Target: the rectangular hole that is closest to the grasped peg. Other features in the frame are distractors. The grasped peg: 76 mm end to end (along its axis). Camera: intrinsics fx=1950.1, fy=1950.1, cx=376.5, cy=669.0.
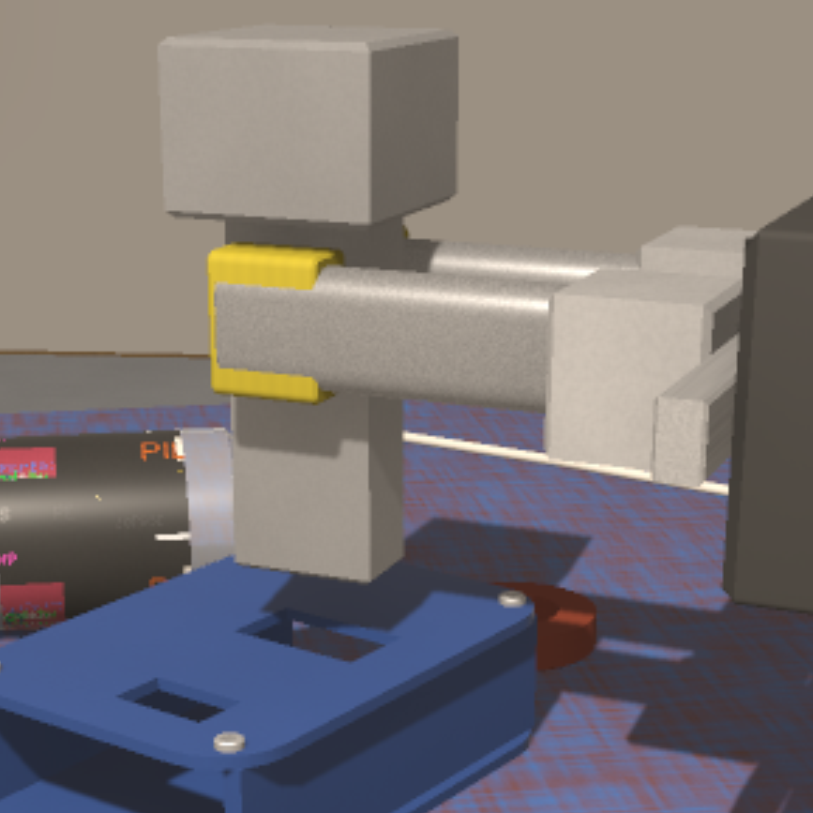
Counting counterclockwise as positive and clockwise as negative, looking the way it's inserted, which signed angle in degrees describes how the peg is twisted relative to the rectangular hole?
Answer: 12°
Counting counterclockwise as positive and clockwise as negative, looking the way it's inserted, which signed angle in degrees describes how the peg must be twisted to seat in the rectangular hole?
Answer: -12°
